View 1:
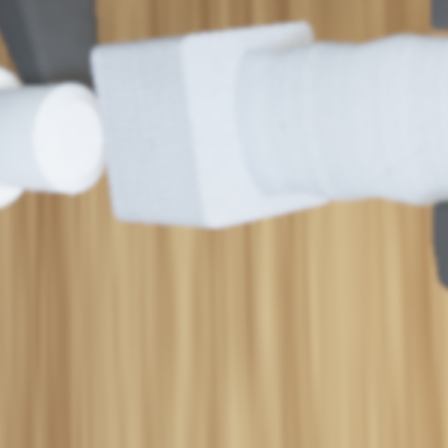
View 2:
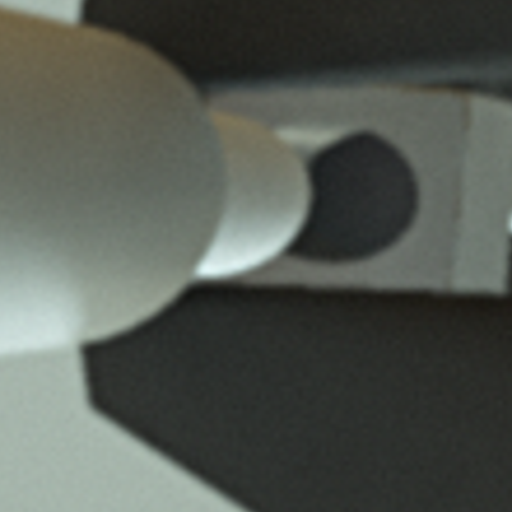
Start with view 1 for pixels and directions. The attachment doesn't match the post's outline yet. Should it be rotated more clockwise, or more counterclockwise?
It should be rotated more clockwise.

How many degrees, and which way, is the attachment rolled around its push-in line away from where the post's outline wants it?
8° counterclockwise.

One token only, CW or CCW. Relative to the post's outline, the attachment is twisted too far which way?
CCW

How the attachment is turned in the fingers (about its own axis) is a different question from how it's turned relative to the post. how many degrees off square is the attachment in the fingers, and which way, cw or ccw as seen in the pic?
8° ccw

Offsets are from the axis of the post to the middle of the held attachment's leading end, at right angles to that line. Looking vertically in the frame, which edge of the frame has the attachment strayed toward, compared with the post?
The top edge

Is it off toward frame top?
Yes

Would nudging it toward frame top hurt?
Yes
